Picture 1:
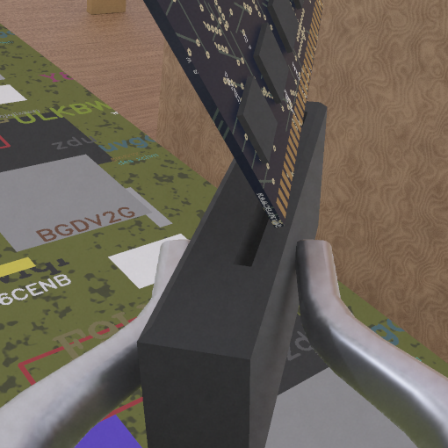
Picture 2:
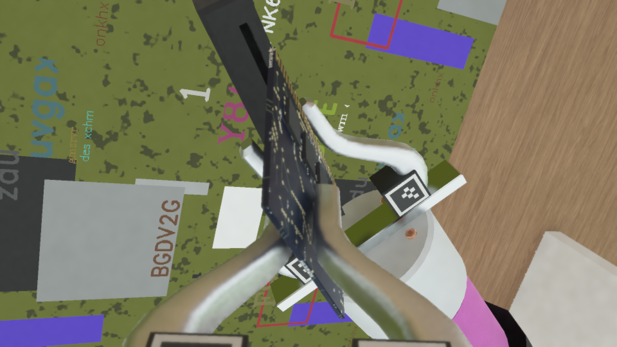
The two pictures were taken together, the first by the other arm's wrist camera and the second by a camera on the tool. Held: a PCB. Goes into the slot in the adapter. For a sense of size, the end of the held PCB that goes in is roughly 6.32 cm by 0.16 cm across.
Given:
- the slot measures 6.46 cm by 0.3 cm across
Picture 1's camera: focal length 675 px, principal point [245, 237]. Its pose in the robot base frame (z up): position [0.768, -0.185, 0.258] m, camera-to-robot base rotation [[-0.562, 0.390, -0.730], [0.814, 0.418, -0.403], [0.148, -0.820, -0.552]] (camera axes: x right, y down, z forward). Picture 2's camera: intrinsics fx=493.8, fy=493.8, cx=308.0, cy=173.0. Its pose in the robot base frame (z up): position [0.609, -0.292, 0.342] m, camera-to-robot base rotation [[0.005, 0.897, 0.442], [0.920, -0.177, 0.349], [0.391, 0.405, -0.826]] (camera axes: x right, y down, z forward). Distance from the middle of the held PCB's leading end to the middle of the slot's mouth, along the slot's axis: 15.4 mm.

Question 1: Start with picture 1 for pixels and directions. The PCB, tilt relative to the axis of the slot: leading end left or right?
right
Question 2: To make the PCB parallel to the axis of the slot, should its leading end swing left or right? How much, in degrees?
left, 23 deg
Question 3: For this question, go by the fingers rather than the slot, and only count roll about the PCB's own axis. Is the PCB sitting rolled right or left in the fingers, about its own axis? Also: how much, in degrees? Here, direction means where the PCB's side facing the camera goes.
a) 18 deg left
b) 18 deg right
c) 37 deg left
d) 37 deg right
b
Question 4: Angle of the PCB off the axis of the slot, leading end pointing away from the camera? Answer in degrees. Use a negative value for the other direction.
14
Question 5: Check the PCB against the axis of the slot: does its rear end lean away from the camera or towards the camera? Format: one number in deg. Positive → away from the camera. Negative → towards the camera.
-14
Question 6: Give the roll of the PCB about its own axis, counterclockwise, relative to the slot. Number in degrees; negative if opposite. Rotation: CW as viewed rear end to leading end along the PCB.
-1
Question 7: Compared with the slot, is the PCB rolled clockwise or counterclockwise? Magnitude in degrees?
clockwise, 1 deg
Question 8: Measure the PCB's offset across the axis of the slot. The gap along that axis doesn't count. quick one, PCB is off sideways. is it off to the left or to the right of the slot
to the right
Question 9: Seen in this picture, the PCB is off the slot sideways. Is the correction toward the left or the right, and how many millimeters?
Toward the left, 4 mm
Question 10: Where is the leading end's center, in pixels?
[303, 99]
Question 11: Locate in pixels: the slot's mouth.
[277, 172]
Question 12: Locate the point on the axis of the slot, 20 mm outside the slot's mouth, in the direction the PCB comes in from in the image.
[281, 73]
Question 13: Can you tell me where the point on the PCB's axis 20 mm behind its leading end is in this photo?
[260, 3]
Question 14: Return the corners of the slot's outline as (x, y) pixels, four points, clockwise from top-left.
[295, 110], [307, 111], [251, 266], [232, 264]
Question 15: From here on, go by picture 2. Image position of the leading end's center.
[308, 126]
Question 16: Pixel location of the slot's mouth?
[284, 114]
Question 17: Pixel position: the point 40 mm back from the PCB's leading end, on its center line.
[310, 243]
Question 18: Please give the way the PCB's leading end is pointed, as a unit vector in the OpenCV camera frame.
[-0.01, -0.80, 0.60]
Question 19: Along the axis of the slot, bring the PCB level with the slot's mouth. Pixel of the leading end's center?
[295, 108]
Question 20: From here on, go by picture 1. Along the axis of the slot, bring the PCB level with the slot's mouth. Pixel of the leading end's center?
[299, 174]
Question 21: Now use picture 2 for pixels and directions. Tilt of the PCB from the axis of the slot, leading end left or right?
right
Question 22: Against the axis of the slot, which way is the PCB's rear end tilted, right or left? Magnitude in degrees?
left, 13 deg
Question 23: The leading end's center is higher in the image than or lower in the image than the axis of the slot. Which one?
higher
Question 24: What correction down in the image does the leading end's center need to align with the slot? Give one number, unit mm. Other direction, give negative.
2
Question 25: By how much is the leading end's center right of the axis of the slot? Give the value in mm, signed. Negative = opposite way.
4
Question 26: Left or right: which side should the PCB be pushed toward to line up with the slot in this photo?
left
